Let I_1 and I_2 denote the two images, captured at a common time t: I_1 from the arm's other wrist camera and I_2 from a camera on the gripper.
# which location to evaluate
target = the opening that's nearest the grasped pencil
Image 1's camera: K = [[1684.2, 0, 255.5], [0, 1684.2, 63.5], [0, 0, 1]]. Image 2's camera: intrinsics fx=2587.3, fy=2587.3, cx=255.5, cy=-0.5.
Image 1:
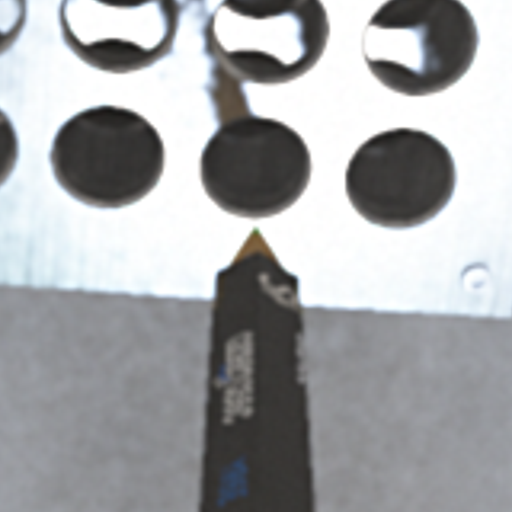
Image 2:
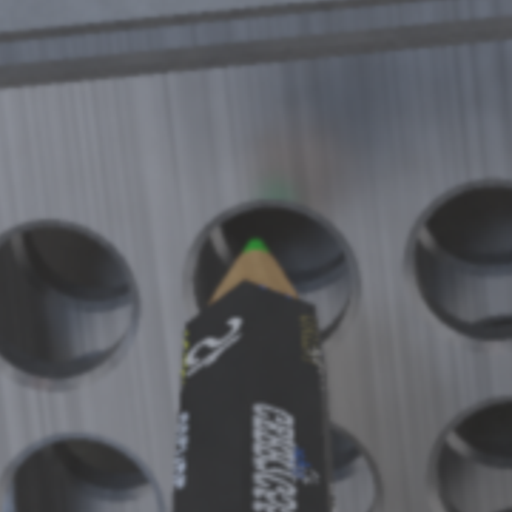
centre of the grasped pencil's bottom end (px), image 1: (255, 228)
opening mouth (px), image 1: (255, 168)
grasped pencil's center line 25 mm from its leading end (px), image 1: (255, 311)
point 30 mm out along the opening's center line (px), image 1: (270, 286)
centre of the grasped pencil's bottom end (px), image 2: (255, 246)
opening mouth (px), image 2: (271, 286)
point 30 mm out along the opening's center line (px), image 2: (241, 401)
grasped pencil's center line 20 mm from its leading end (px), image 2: (255, 344)
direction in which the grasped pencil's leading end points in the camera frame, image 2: [0.00, -0.26, 0.97]
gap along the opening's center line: 6.3 mm
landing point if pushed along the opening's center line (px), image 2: (261, 226)
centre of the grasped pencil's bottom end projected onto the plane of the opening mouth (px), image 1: (252, 205)

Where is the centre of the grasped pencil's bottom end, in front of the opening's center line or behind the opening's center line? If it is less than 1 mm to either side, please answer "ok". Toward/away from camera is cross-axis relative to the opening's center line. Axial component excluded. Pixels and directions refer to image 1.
behind

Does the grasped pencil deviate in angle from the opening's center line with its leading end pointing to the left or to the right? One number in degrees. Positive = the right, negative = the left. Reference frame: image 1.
2

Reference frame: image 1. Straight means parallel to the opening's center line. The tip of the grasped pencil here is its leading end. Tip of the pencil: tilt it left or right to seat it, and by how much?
Left by 2°

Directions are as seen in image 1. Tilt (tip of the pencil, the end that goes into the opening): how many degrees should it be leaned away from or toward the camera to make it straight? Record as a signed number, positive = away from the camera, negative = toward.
-7°

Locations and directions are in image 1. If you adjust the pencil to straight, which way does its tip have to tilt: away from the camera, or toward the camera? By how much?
Toward the camera, 7 degrees

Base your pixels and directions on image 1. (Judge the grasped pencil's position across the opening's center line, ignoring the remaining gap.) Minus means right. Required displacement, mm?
-0.9 mm

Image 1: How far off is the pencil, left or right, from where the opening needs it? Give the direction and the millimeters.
0.9 mm left

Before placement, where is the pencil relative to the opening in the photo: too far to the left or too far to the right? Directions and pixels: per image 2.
It's too far to the left.

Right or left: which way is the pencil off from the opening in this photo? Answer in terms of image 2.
It's off to the left.
